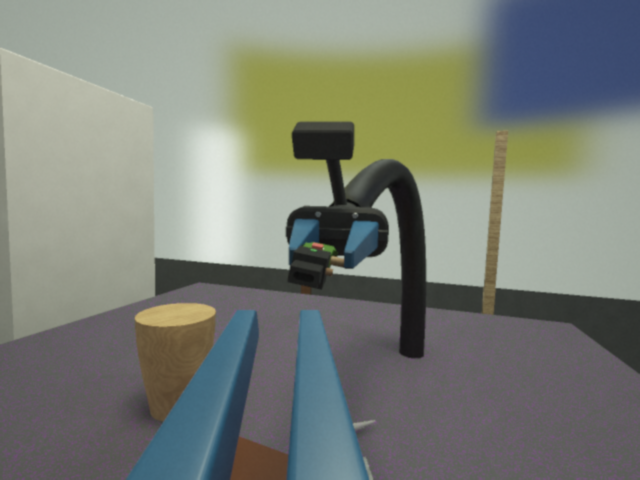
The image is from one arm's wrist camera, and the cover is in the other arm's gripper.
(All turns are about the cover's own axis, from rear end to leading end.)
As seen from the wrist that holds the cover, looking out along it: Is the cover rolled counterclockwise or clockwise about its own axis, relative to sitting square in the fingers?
counterclockwise
